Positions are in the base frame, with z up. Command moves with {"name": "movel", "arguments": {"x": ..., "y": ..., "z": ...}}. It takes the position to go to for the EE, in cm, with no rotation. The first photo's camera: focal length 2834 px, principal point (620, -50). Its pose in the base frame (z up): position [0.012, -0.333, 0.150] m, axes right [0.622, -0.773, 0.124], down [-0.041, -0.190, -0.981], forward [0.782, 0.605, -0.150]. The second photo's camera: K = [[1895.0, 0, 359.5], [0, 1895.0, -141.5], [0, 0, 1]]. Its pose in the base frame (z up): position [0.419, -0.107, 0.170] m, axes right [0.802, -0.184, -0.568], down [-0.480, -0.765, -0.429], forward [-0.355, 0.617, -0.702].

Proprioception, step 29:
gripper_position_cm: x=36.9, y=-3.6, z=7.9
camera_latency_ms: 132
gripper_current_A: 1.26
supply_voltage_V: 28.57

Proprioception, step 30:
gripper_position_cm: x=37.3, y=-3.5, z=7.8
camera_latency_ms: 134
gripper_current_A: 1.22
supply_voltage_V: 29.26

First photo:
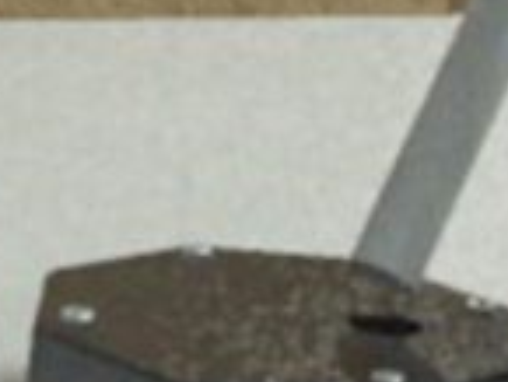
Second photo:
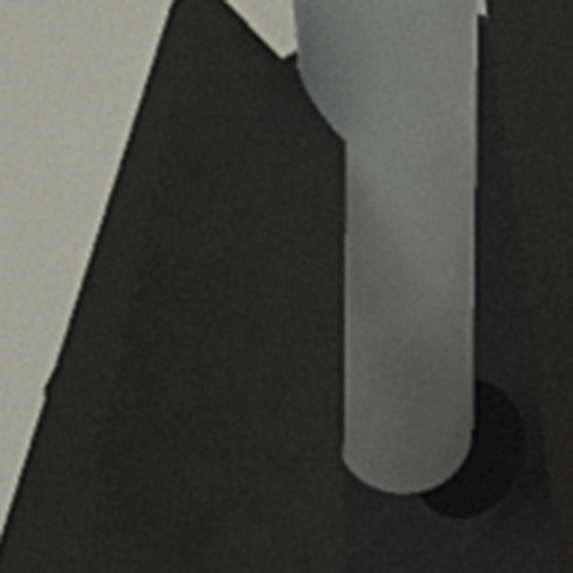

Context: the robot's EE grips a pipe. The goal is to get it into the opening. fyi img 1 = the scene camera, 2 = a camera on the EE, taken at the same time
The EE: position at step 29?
x=36.9, y=-3.6, z=7.9

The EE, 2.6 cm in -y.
{"name": "movel", "arguments": {"x": 37.3, "y": -6.1, "z": 7.8}}
